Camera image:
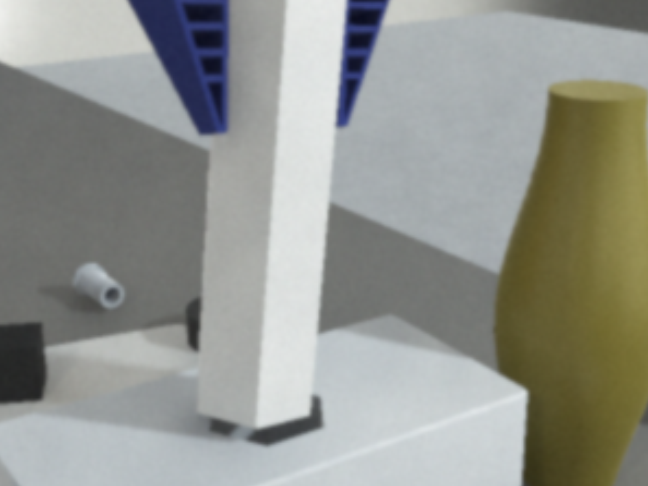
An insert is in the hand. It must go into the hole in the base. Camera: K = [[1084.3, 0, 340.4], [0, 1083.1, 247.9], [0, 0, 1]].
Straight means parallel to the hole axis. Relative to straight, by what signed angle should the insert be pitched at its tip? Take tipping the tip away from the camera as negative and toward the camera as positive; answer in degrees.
-3°
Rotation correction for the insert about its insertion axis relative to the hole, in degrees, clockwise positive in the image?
+4
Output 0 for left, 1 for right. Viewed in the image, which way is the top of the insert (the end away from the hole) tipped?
1
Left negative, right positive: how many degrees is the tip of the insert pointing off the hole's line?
-5°
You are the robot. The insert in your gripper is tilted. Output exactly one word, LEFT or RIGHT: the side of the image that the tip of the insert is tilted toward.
LEFT
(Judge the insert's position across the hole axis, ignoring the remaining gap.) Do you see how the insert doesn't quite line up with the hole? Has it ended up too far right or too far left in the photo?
It's ended up too far left.
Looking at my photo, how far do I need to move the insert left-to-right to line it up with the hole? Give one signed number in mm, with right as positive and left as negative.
+4 mm
